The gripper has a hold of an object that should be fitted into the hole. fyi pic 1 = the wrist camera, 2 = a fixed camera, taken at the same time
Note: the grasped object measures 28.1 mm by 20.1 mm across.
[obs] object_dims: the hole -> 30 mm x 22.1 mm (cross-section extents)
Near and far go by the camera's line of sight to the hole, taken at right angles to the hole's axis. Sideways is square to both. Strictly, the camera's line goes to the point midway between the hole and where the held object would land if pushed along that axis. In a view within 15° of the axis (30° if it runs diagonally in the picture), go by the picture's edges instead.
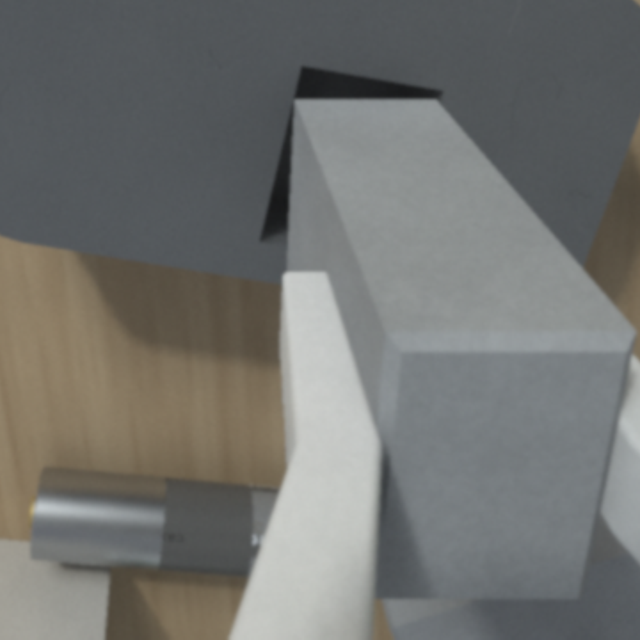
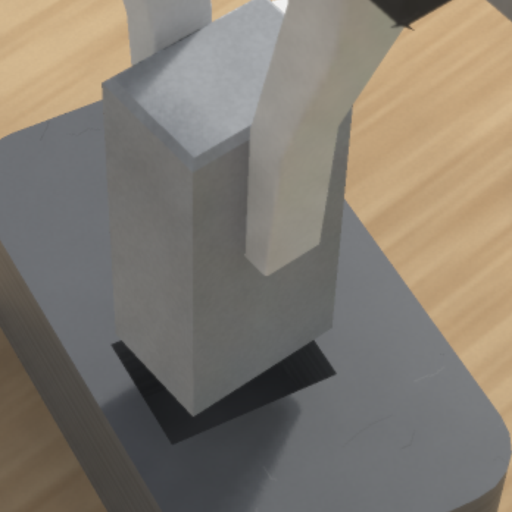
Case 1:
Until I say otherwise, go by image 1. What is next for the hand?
Turn the object 10° clockwise, as seen from its tail end. Then push it straight in.
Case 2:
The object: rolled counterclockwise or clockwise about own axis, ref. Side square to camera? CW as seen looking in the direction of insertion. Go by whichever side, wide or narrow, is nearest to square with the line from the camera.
Clockwise
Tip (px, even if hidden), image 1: (357, 186)
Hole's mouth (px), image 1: (348, 168)
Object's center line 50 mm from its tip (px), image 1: (459, 406)
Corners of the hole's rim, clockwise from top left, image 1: (301, 65), (443, 90), (392, 263), (259, 242)
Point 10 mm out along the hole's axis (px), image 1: (361, 196)
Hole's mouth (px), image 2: (223, 359)
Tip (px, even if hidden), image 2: (224, 335)
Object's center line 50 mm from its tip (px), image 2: (228, 123)
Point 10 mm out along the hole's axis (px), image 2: (224, 322)
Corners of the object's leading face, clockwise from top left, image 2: (125, 339), (252, 261), (321, 331), (194, 412)
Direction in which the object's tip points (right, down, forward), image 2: [-0.03, 0.55, 0.83]
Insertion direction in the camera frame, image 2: [-0.04, 0.55, 0.83]
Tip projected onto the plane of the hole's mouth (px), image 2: (223, 359)
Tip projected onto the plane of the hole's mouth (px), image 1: (348, 168)
